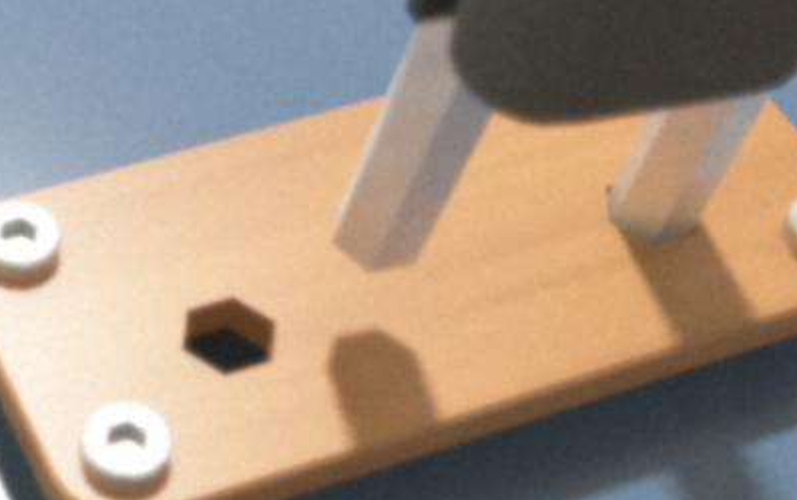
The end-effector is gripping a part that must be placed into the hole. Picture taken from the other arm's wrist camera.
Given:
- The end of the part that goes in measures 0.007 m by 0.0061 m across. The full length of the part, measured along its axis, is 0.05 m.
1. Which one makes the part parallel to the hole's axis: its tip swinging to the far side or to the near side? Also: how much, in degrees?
5 degrees to the near side
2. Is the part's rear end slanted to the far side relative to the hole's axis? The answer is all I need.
no
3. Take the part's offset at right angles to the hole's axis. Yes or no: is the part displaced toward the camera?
No
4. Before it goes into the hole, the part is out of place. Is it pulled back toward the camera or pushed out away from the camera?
Pushed out
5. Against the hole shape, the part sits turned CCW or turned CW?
CW
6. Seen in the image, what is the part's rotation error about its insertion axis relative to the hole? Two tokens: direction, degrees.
clockwise 7
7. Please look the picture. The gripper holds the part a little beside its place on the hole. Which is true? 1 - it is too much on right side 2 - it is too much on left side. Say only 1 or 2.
1
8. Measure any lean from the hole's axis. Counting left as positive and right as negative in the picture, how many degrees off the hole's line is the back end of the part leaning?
-4°
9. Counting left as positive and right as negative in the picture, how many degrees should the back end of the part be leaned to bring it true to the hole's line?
4°
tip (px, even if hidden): (375, 238)
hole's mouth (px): (229, 335)
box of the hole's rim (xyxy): [182, 297, 275, 374]
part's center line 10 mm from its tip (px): (418, 146)
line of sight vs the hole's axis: 40 degrees
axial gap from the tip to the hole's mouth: 0.0073 m
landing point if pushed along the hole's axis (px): (353, 305)
